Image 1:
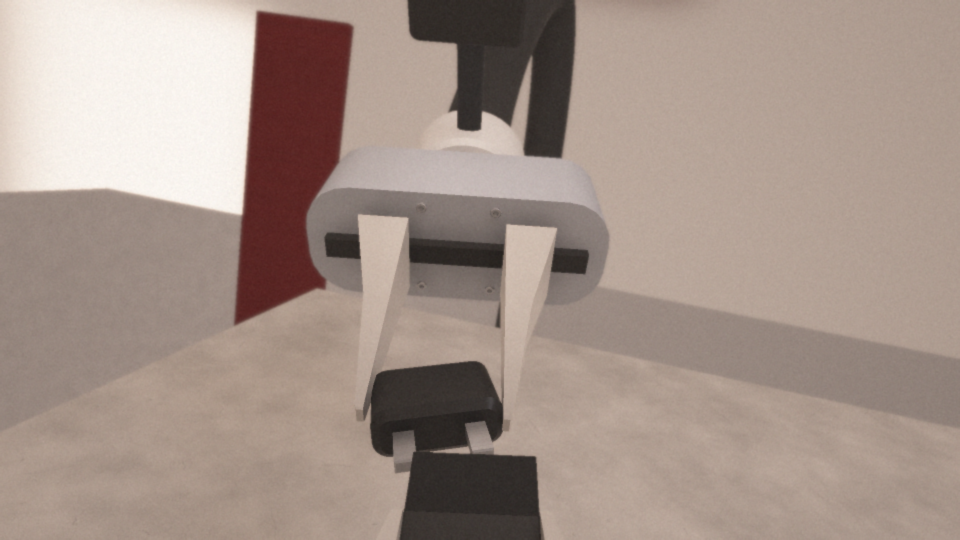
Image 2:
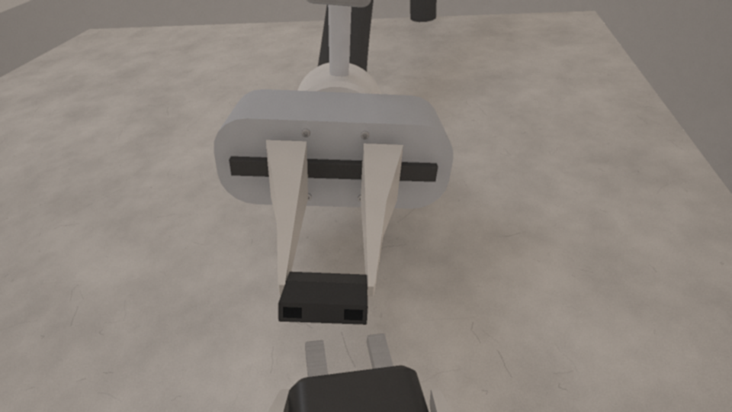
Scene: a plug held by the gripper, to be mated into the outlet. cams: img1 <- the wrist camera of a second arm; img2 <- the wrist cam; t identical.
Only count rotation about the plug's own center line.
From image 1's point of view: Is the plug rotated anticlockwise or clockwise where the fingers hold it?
anticlockwise
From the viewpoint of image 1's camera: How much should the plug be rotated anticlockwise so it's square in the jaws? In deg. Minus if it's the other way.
-6
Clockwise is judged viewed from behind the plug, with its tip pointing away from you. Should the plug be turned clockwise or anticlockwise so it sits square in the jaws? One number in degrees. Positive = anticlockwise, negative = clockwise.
6
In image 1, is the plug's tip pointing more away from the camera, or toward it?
toward
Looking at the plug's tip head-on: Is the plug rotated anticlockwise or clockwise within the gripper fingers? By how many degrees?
6° anticlockwise
